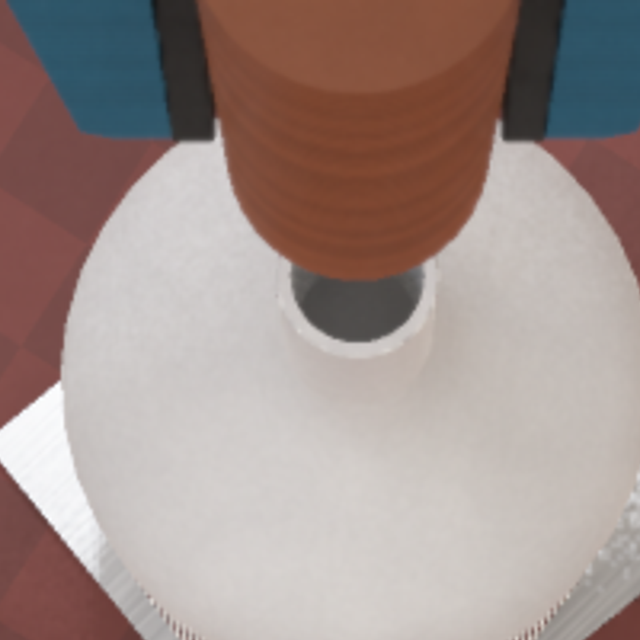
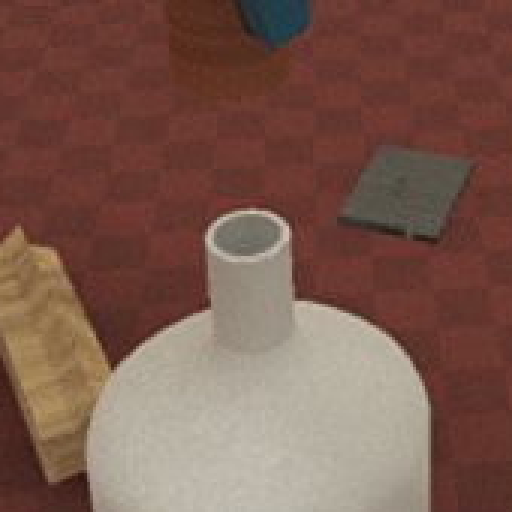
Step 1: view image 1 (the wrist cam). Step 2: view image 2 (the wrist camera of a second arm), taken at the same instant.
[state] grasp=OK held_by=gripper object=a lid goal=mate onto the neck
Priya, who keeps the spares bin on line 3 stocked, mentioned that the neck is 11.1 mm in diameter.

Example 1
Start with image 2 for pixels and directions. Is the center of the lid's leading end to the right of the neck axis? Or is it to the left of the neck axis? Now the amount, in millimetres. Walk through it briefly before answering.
Leading end at [231, 69], neck at [247, 234]
Gap along the axis ≈ 25.5 mm
Pushed straight on, it lands at [243, 235]
Its miss has a component of 3.9 px to the left
Scale that way ≈ 7.69 px/mm
Offset = 3.9 / 7.69 = 0.5 mm
Final answer: 0.5 mm left
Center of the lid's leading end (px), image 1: [357, 149]
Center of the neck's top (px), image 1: [357, 275]
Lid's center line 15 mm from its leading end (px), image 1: [358, 56]
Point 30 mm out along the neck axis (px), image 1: [357, 134]
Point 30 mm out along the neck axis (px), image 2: [233, 37]
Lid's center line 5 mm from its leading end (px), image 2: [229, 34]
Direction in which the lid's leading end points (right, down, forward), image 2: [-0.02, 0.88, 0.47]
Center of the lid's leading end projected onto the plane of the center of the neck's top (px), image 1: [357, 266]
